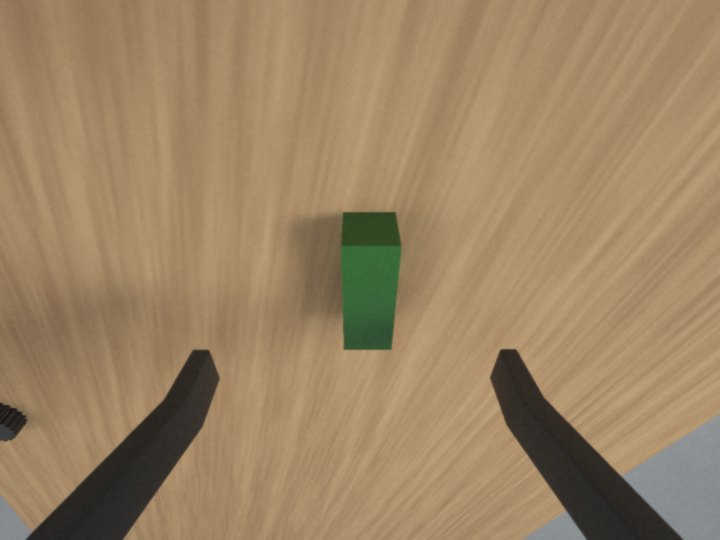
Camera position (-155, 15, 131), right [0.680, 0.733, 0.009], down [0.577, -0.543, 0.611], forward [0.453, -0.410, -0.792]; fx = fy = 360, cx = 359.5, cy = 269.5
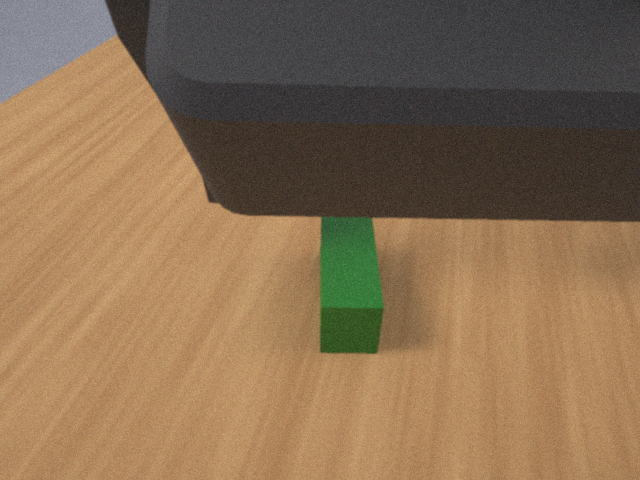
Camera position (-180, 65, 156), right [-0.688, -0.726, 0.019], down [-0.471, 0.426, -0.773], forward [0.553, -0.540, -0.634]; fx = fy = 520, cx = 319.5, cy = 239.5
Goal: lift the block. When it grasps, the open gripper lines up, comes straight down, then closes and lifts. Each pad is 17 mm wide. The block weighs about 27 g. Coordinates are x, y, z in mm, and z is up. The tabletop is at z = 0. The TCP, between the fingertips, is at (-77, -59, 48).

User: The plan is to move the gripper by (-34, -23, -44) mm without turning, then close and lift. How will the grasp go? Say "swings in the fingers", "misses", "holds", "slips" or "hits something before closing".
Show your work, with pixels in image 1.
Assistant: Open fingertips: (148, 271) and (378, 271)
Their height above the table: 4 mm
Way in: a finger hits the block at (397, 286).
Answer: hits something before closing

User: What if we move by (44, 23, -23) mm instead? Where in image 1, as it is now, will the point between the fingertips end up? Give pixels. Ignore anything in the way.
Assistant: (462, 344)

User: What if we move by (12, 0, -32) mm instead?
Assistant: (373, 318)

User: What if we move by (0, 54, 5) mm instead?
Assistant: (490, 296)

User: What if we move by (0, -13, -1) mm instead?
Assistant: (330, 378)

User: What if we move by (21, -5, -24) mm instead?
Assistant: (378, 347)

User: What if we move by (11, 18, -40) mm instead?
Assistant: (402, 285)

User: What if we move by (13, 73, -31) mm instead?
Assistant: (524, 225)
